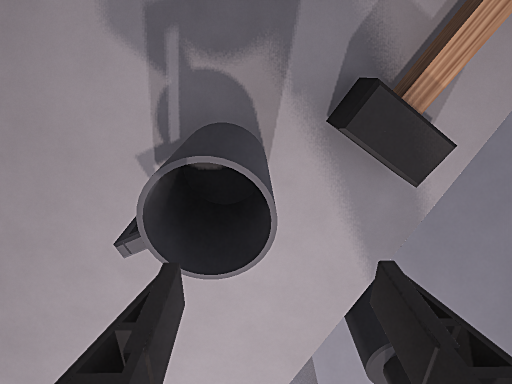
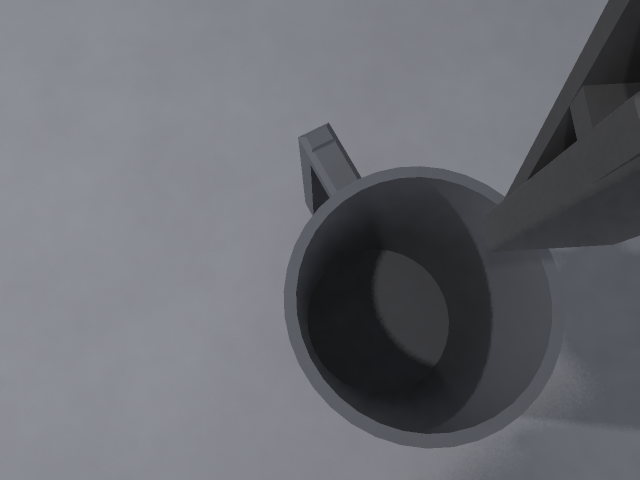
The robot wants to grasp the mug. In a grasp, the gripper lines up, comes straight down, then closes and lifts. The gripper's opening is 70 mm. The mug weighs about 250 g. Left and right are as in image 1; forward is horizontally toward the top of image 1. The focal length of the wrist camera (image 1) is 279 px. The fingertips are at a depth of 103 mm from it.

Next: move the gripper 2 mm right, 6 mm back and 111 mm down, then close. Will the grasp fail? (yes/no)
no

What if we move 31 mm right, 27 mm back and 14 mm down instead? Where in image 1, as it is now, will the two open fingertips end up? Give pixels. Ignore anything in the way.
[264, 308] and [417, 306]

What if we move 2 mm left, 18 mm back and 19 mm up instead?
[170, 368] and [383, 365]
